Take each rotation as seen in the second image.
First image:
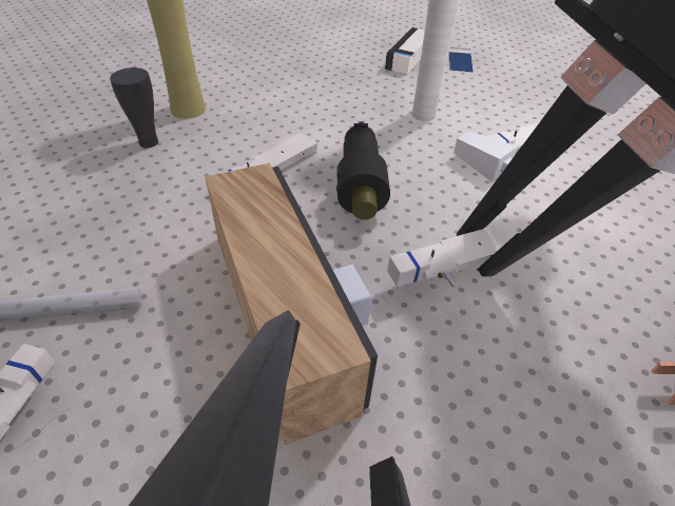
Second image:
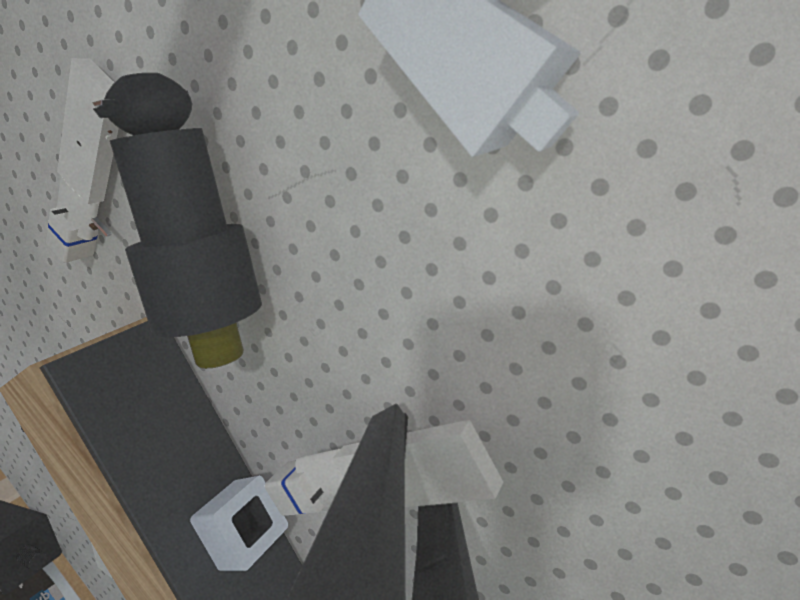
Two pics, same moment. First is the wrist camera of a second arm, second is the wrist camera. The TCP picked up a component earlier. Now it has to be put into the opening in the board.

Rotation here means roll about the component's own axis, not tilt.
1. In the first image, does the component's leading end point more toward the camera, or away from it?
toward

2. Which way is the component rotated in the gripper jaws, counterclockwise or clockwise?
clockwise
